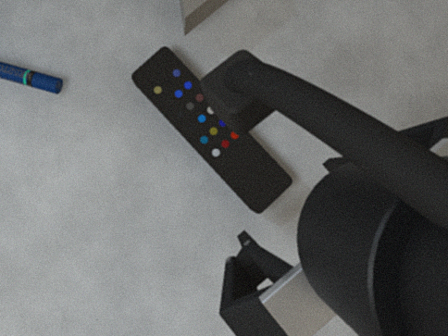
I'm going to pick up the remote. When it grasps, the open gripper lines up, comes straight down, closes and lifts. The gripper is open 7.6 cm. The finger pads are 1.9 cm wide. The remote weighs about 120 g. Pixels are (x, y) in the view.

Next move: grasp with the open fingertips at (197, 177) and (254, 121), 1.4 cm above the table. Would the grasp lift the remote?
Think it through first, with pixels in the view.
Way in: clear.
The fingers overlap it by 0.5 cm from their tips.
Width at the pads: 4.6 cm
Once gripped, the pads press on it head-on.
Weight: about 120 g
Center of mass: (209, 129), 2.3 cm horizontally from the middle of where it's gripped
The pads can hold that.
Answer: Yes
